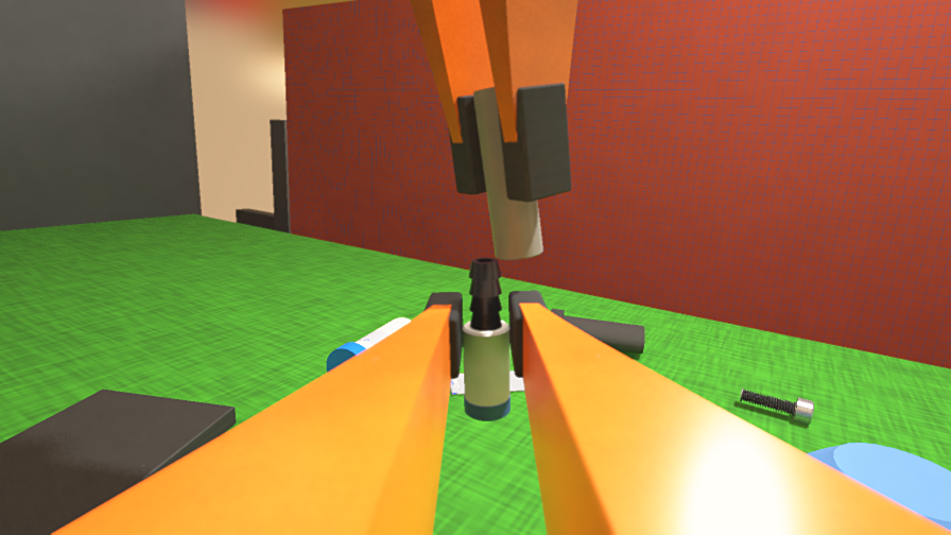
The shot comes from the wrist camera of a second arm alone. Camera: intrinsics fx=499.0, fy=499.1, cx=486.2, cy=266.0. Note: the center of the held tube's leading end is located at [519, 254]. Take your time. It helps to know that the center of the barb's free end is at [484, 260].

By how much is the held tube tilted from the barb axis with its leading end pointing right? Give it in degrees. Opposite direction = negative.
6.9
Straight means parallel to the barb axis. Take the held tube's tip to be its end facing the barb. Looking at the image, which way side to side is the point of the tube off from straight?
Right
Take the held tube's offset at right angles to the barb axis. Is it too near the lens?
No
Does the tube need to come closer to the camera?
Yes.
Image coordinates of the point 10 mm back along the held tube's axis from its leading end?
[515, 219]
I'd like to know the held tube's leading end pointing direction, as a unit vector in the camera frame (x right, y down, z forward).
[0.14, 0.96, 0.24]
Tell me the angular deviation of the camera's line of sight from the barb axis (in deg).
76.7 deg
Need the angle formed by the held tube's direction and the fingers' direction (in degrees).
4.3 deg
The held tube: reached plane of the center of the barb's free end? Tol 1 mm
Yes
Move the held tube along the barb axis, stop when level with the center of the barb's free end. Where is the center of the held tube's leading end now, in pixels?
[519, 257]
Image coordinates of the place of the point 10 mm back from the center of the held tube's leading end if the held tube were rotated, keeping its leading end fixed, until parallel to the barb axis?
[519, 219]
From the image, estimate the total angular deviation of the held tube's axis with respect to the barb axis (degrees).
6.9 deg
